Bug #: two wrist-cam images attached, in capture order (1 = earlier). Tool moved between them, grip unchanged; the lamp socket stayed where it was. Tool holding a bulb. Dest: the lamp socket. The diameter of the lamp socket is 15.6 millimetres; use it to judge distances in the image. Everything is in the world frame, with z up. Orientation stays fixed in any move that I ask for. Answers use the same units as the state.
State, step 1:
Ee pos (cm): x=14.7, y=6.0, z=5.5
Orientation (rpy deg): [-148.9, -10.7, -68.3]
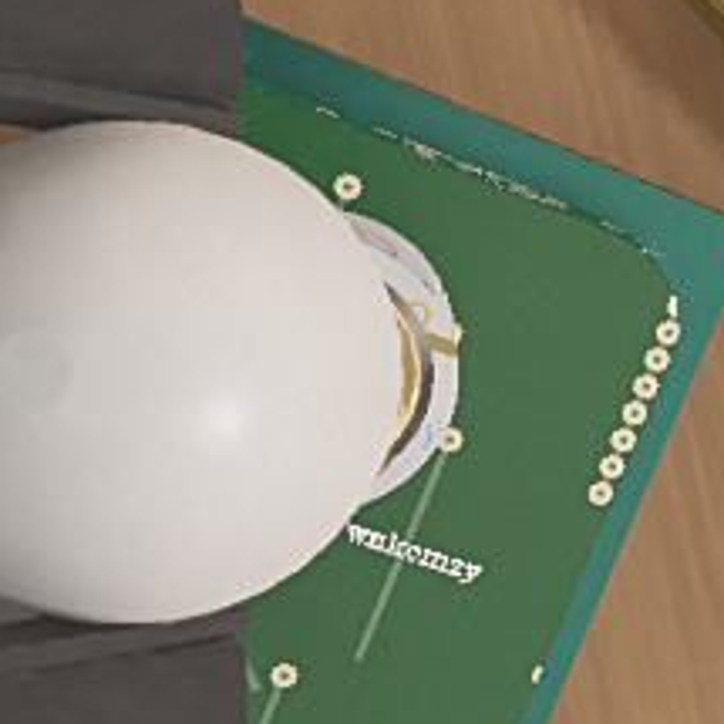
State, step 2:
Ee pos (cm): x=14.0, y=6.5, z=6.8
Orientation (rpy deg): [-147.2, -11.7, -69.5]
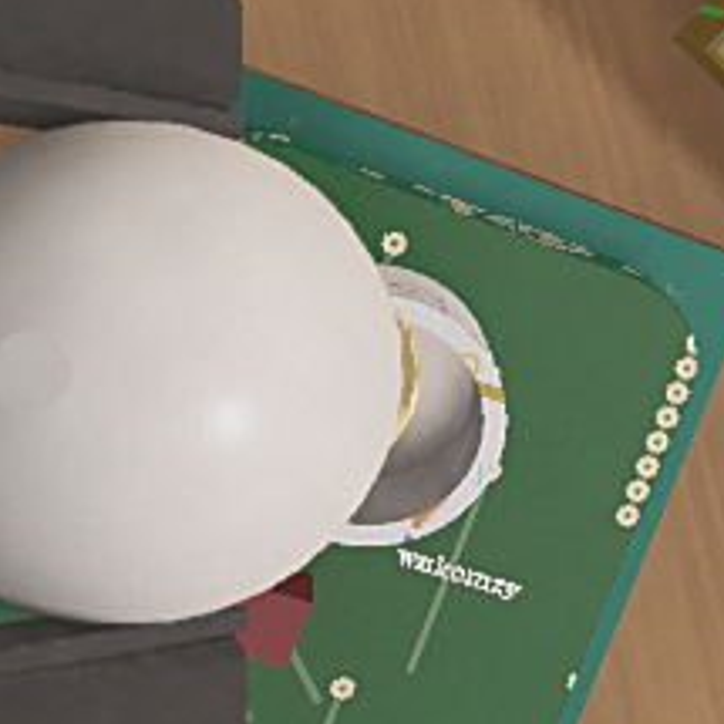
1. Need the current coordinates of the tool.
x=14.0, y=6.5, z=6.8
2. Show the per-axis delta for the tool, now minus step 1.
x=-0.7, y=0.5, z=1.3
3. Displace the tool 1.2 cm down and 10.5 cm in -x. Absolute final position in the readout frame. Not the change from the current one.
x=3.5, y=6.5, z=5.6
